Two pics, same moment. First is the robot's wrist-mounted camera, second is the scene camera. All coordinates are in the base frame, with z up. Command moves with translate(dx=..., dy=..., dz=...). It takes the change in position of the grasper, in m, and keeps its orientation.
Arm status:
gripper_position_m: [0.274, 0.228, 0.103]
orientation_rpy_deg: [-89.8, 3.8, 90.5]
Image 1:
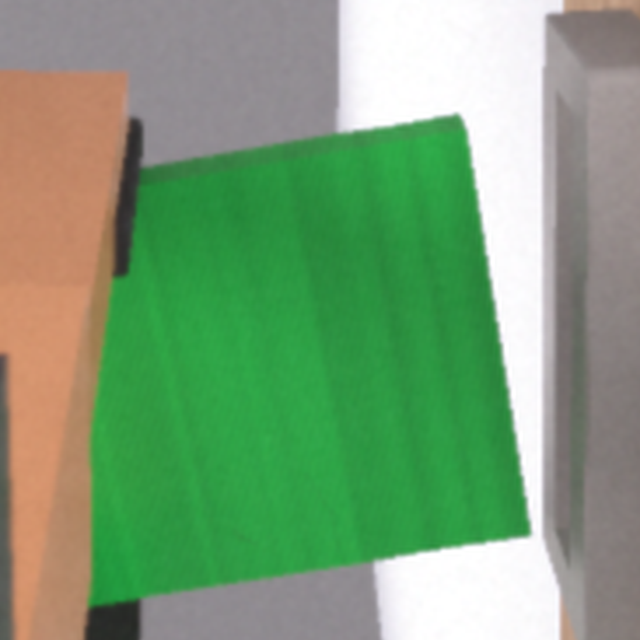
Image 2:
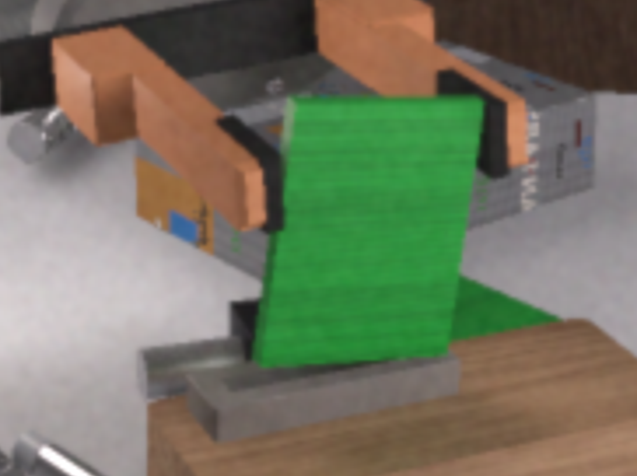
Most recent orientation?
[-89.8, 3.8, 90.5]
